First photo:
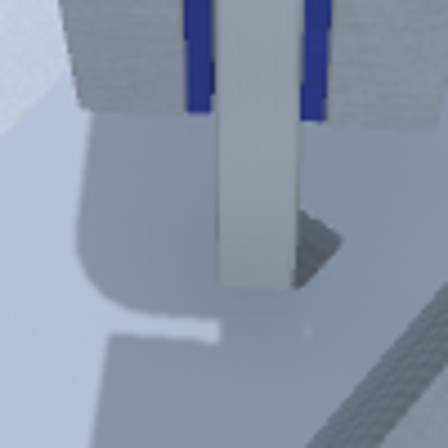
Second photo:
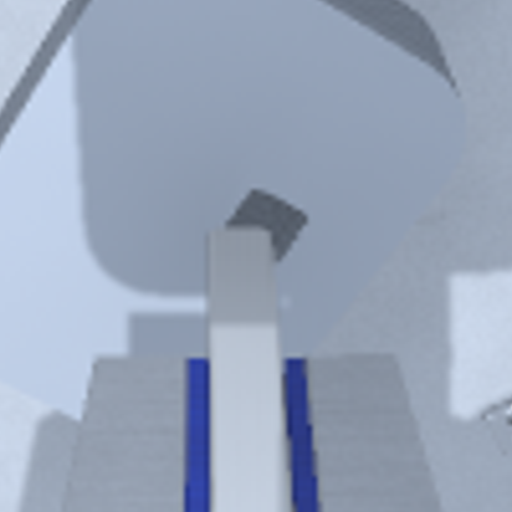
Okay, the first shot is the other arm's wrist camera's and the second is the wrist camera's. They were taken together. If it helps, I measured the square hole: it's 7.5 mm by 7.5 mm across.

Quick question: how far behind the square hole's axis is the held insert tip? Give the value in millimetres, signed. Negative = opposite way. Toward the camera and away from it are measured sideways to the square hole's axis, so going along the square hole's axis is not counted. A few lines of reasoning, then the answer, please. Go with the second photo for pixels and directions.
The second photo: tip at [239, 254], square hole at [265, 227]
The first photo: tip at [257, 258], square hole at [290, 244]
Let g be the gap along the axis, d the offset away from the second photo's camera, and s the offset to the right in the second photo
s ≈ -3.0 mm
In the second photo it looks 2.8 mm out along the axis: 0.5 g + 0.87 d + 0.02 s = 2.8
In the first photo it looks -1.4 mm out along the axis: 0.58 g - 0.81 d + 0.02 s = -1.4
Solving: g = 1.3 mm, d = 2.6 mm
Answer: +2.6

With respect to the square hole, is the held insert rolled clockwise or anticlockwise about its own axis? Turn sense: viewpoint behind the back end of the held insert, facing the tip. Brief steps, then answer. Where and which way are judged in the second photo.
Across its tip, its midline runs from [208, 255] to [271, 254]
Matched to the square hole, that would run from [212, 240] to [265, 269]
So it's rolled about 32° anticlockwise
Answer: Anticlockwise

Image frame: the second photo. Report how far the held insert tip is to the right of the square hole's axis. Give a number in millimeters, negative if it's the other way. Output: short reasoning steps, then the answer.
Tip at [239, 254], square hole at [265, 227]
Gap along the axis ≈ 1.3 mm
Pushed straight in, it lands at [239, 249]
Its miss has a component of 27.0 px to the left
Scale that way ≈ 8.93 px/mm
Offset = 27.0 / 8.93 = 3.0 mm
Answer: -3.0

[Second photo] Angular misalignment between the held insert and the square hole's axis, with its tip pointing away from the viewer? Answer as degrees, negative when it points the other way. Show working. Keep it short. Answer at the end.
If it were straight, the held insert would be seen about 31° from end-on
It's seen about 31° from end-on
Its back end leans 31 - 31 = 0°
Answer: 0

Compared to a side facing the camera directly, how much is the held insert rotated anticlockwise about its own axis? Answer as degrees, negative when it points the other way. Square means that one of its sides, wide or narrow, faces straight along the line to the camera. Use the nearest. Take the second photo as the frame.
-3
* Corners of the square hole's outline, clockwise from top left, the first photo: [281, 198], [346, 237], [298, 291], [233, 251]
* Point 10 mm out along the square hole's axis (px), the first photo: [293, 178]
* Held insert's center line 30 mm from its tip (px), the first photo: [261, 37]
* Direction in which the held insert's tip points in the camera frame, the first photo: [0.04, 0.44, 0.90]
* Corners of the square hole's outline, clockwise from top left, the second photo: [254, 186], [311, 217], [274, 266], [218, 237]
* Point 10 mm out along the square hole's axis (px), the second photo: [268, 274]
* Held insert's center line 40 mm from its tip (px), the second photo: [249, 487]
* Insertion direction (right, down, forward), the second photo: [0.00, -0.43, 0.90]
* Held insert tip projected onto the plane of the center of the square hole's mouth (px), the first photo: [257, 266]
